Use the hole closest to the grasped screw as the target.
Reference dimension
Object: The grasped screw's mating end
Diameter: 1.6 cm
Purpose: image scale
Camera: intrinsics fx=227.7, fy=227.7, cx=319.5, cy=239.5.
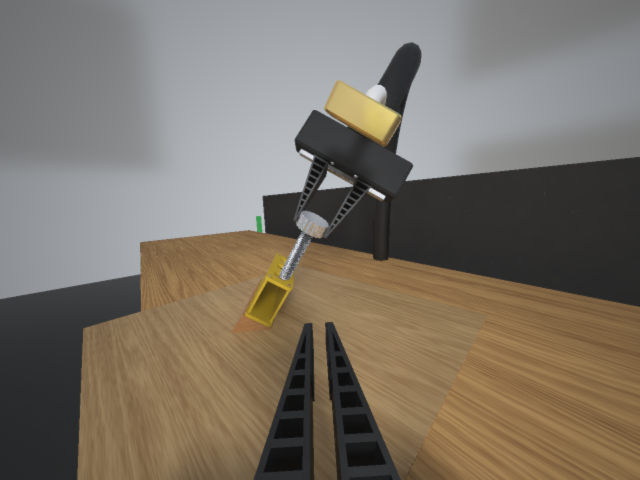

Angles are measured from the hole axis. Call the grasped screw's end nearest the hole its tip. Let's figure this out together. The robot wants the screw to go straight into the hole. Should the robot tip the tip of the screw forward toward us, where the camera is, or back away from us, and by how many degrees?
Forward toward us, 15 degrees.
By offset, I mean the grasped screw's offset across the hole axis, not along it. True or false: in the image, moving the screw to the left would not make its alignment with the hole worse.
True
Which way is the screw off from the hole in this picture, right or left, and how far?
Right, 4.7 mm
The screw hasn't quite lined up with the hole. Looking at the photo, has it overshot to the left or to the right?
It has overshot to the right.
